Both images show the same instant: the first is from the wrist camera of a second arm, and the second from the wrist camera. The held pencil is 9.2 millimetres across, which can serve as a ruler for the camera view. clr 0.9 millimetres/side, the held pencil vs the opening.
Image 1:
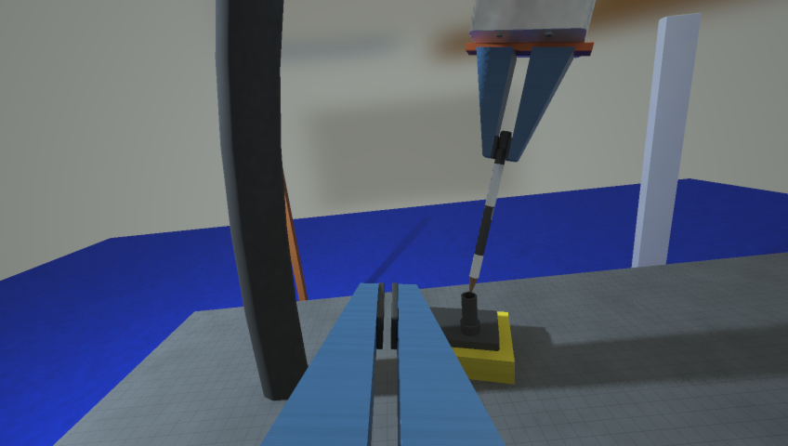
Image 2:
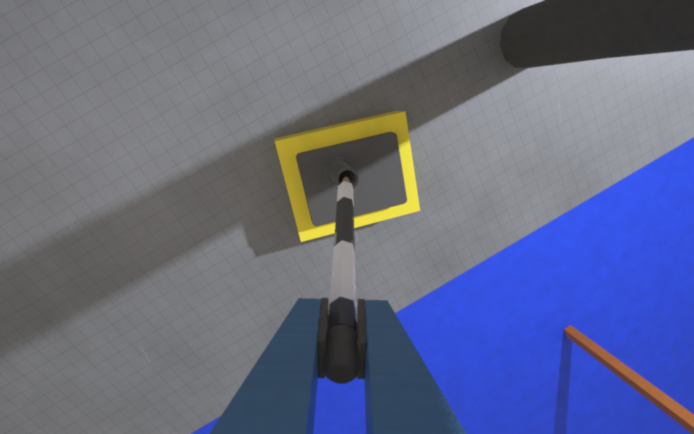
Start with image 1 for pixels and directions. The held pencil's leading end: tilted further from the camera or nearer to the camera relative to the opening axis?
Nearer
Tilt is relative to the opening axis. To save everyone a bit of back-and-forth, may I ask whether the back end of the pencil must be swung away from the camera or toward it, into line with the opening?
Toward
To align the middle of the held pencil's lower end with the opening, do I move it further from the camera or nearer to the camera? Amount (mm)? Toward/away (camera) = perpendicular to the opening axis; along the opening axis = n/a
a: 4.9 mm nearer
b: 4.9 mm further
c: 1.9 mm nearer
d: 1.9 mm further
d
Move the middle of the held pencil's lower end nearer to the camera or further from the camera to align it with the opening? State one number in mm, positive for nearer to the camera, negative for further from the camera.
-1.9
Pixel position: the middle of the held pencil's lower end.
[469, 296]
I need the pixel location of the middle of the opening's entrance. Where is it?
[468, 295]
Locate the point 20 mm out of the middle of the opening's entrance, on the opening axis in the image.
[468, 275]
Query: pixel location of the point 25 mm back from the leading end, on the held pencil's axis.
[475, 270]
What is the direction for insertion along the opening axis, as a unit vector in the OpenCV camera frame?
[0.10, 0.96, 0.27]
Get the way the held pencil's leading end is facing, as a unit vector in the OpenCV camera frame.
[-0.16, 0.97, 0.19]
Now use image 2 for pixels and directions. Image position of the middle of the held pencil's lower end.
[346, 176]
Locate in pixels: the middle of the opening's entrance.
[347, 179]
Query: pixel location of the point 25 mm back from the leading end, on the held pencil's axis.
[345, 192]
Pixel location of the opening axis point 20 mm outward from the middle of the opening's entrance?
[354, 185]
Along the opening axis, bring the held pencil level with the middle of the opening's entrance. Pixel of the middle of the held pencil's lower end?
[345, 176]
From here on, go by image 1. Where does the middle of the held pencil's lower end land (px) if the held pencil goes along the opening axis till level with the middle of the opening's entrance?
[469, 296]
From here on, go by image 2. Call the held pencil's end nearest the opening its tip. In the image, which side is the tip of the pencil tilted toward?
Right
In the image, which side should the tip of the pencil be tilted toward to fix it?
Left
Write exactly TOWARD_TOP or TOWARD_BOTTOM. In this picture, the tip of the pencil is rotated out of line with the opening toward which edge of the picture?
TOWARD_TOP
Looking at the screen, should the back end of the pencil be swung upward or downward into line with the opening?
upward
